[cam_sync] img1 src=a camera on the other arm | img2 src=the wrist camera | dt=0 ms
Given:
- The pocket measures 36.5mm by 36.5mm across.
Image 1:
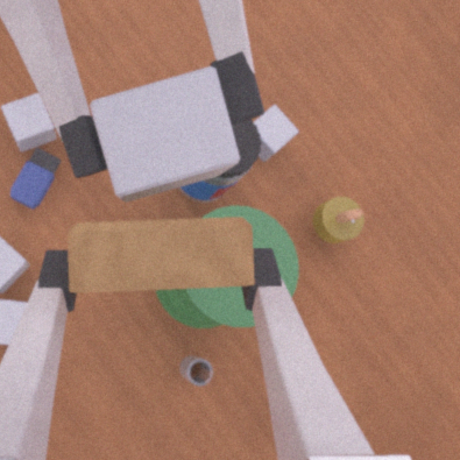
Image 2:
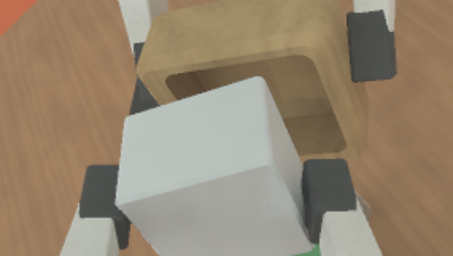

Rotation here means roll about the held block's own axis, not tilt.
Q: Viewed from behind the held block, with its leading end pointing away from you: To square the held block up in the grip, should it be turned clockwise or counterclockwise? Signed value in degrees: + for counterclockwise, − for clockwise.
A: -21

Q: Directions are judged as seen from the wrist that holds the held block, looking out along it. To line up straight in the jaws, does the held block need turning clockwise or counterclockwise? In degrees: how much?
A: 21° clockwise

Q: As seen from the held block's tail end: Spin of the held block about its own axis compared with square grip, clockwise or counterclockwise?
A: counterclockwise

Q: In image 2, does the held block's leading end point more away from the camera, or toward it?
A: away
